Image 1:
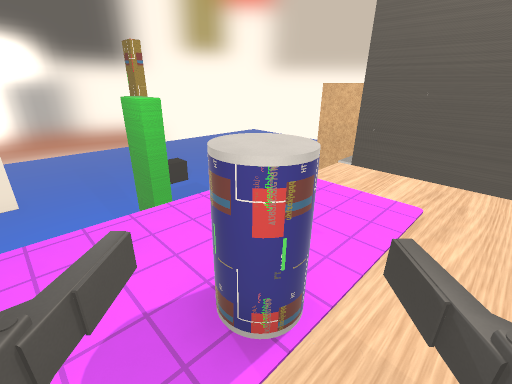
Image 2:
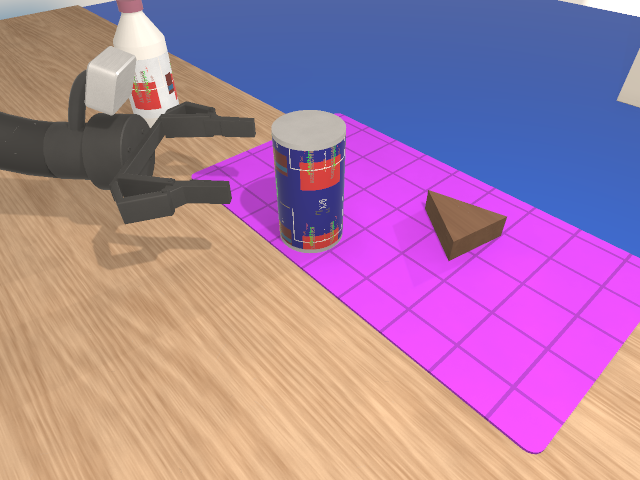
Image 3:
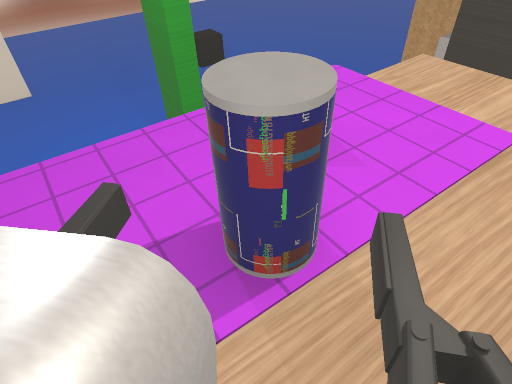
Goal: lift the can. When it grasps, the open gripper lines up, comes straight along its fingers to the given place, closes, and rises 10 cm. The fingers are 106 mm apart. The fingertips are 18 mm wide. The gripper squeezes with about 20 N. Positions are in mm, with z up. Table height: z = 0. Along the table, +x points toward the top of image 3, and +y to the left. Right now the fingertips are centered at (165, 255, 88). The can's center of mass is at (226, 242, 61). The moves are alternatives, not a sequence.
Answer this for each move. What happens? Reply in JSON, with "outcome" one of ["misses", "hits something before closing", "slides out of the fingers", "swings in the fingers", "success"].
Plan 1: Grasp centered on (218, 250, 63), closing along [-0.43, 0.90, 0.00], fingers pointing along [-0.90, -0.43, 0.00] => {"outcome": "success"}
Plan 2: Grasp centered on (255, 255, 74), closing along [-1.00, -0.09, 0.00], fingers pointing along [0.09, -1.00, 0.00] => {"outcome": "hits something before closing"}
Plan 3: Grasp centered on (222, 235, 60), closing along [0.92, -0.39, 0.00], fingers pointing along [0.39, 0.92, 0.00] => {"outcome": "success"}
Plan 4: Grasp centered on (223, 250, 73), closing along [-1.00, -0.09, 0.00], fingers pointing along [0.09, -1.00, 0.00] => {"outcome": "success"}
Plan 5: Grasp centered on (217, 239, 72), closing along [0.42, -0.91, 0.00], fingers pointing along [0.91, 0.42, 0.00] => {"outcome": "success"}
